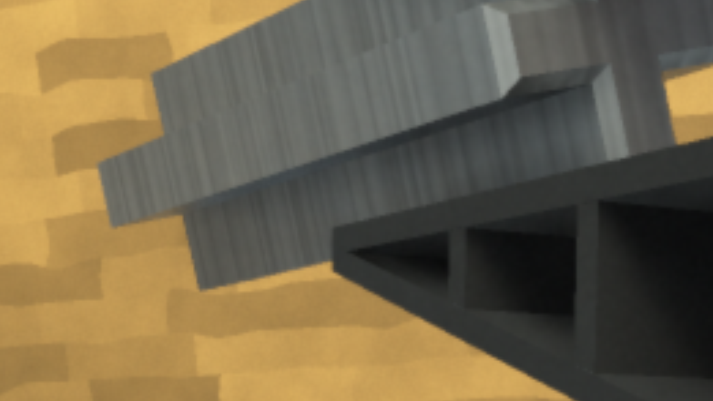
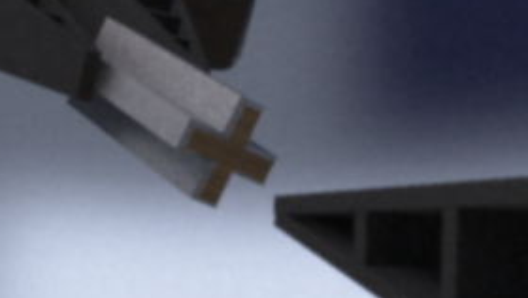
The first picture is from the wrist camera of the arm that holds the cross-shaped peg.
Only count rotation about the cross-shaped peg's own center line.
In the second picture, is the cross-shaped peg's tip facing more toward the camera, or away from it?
toward
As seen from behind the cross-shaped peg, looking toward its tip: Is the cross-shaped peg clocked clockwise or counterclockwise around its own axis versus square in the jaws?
counterclockwise
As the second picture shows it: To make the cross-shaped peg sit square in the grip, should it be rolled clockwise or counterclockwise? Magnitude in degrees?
14° counterclockwise
